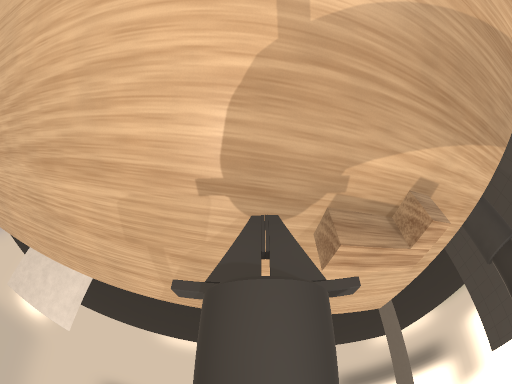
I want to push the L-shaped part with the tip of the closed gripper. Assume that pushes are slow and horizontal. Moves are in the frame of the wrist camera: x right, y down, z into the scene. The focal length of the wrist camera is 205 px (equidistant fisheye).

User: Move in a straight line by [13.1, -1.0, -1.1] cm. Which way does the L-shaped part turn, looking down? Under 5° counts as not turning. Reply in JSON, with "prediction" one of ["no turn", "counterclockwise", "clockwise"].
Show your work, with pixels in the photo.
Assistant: The push goes from [264, 219] to [434, 200].
In the photo, it goes mostly right.
The center of mass is at [387, 238]. Projected to the push's height, it's at [384, 233].
The push's line passes above the center of mass.
Pushing right, above the center of mass, turns it clockwise.
Answer: {"prediction": "clockwise"}

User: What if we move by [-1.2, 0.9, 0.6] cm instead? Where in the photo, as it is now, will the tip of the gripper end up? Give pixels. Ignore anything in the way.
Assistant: [246, 231]
